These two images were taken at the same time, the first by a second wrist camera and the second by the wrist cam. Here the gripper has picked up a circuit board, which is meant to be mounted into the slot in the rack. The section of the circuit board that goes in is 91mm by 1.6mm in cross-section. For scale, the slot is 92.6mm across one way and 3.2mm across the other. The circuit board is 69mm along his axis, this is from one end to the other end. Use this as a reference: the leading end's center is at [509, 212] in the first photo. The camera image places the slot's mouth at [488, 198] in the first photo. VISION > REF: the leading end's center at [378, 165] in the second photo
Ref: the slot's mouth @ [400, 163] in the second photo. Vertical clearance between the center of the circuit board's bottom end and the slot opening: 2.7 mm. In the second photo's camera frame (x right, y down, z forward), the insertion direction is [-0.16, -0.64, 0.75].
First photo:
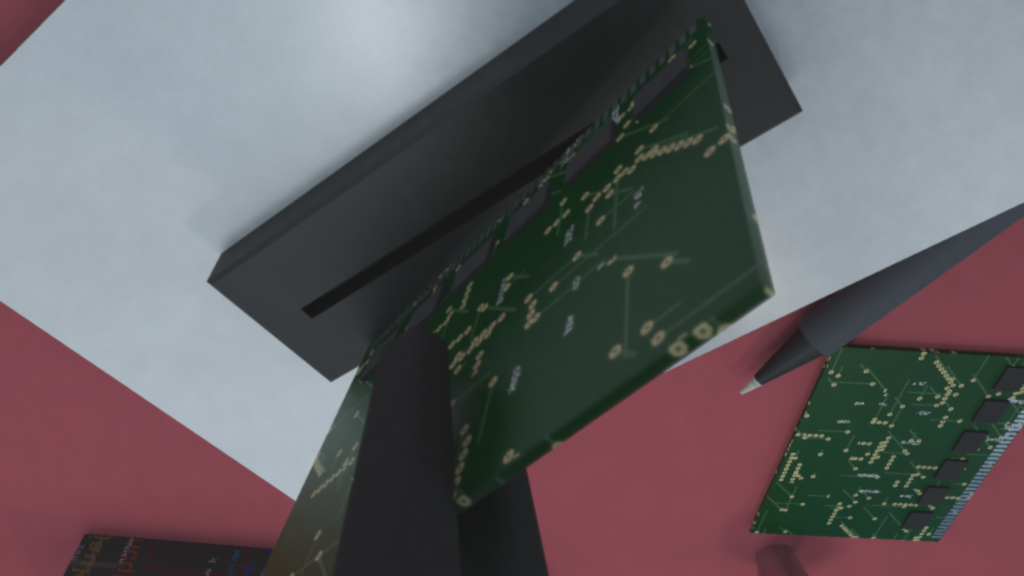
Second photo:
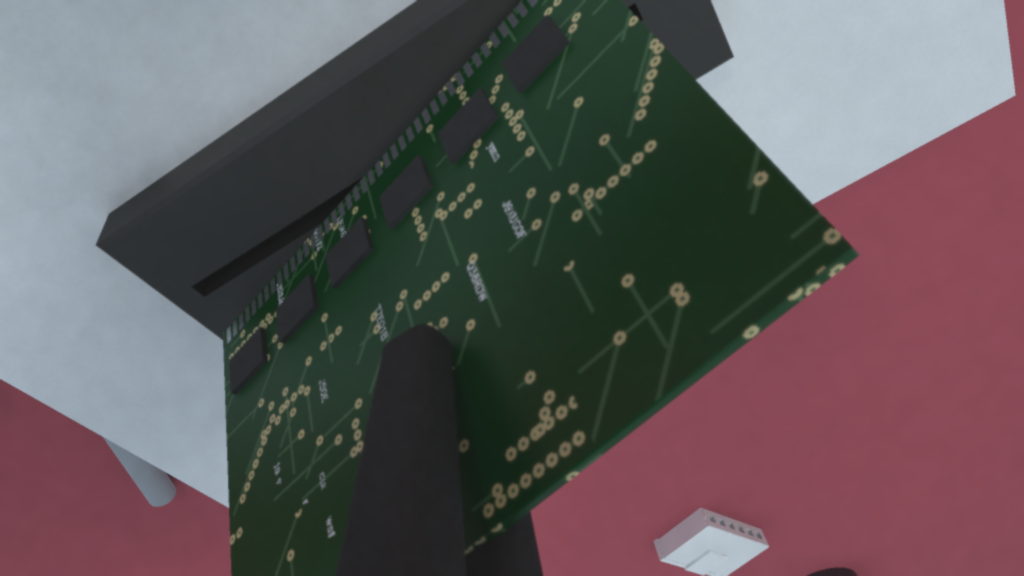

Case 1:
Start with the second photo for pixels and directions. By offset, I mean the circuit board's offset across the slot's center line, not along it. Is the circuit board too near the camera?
Yes
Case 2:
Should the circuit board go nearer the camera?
No
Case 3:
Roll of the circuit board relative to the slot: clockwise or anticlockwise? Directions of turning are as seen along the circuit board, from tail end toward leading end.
anticlockwise
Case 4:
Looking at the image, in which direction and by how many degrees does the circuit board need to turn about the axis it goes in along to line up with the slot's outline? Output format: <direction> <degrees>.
clockwise 14
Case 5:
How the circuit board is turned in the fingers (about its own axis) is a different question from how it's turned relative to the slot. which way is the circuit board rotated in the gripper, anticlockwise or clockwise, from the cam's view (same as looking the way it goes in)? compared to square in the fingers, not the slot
anticlockwise
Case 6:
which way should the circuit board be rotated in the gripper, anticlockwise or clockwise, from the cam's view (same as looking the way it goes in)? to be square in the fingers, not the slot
clockwise
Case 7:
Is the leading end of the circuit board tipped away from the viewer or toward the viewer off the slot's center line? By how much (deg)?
toward, 4 deg
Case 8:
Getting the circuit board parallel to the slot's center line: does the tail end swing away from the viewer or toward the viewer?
toward
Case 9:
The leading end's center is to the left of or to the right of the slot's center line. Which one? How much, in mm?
left, 4 mm
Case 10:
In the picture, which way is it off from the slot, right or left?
left
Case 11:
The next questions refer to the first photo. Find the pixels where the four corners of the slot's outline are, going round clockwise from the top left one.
[303, 307], [714, 44], [723, 61], [314, 317]
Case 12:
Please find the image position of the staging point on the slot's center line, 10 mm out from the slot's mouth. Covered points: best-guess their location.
[486, 229]
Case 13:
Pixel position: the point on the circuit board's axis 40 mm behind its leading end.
[465, 357]
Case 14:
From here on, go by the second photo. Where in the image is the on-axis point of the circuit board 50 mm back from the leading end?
[446, 395]
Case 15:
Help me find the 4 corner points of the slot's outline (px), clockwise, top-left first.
[194, 284], [630, 5], [639, 22], [207, 295]
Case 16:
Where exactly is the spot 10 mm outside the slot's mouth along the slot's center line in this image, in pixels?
[403, 195]
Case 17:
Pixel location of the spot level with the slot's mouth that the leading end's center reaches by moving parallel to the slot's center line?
[378, 157]
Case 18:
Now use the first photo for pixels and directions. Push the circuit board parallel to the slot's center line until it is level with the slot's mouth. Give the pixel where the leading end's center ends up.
[509, 204]
